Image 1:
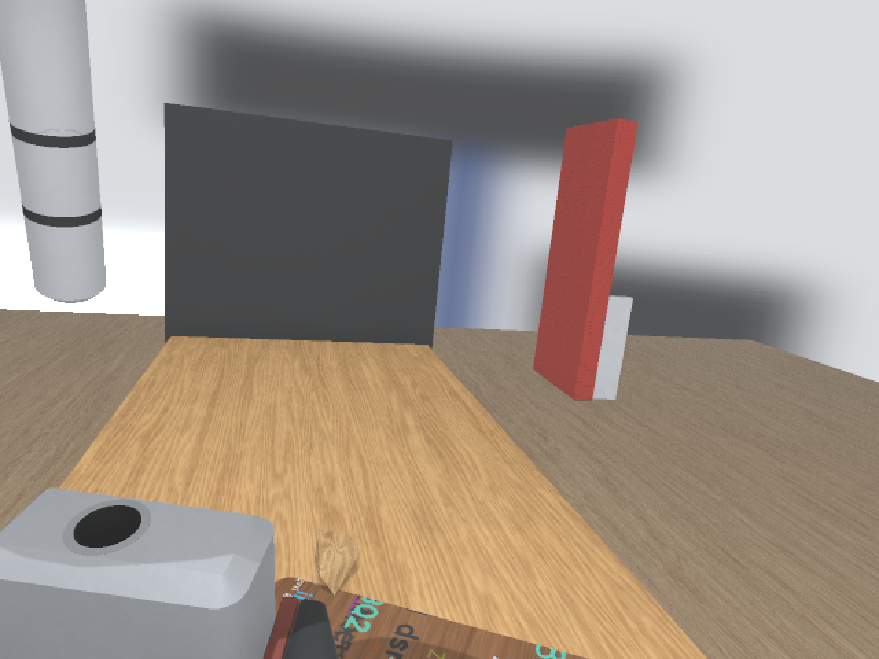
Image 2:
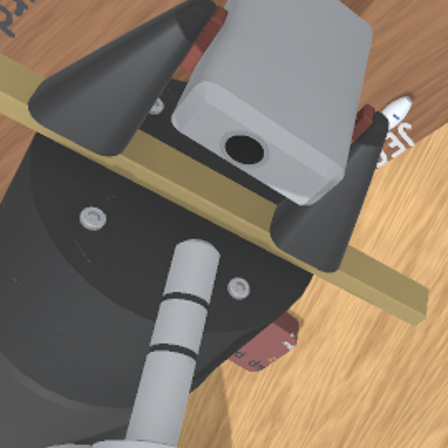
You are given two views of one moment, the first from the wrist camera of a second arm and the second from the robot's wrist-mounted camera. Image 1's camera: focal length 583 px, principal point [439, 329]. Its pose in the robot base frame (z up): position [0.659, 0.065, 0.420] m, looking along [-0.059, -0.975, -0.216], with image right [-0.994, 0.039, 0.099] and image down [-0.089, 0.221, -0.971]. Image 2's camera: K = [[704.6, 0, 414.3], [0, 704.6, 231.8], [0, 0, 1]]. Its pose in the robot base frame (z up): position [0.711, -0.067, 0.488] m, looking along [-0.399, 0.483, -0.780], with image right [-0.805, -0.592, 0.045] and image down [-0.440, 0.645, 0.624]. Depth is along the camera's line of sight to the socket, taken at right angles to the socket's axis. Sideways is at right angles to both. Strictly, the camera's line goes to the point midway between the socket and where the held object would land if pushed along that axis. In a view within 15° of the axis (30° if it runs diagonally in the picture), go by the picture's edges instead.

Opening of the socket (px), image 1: [108, 525]
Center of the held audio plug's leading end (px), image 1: [72, 291]
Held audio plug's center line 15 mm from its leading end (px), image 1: [56, 151]
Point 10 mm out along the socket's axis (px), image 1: [96, 455]
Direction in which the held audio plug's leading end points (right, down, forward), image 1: [-0.23, 0.82, 0.53]
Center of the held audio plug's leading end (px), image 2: [199, 246]
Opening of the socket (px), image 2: [244, 150]
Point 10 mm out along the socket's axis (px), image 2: [230, 189]
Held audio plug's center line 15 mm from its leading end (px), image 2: [175, 342]
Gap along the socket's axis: 27 mm
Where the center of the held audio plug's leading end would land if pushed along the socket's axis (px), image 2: [242, 128]
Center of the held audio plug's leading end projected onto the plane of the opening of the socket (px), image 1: [105, 498]
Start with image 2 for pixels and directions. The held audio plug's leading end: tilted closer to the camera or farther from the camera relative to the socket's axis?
Closer
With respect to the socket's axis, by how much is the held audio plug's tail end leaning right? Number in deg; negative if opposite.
5.5
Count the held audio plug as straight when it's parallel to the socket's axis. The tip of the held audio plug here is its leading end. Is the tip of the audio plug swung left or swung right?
It's swung left.
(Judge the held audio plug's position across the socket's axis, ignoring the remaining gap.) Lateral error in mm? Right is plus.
-2 mm
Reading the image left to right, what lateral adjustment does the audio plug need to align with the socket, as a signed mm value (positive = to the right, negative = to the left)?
+2 mm
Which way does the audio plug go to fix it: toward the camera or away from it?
Away from the camera, 5 mm.
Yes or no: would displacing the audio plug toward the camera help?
No
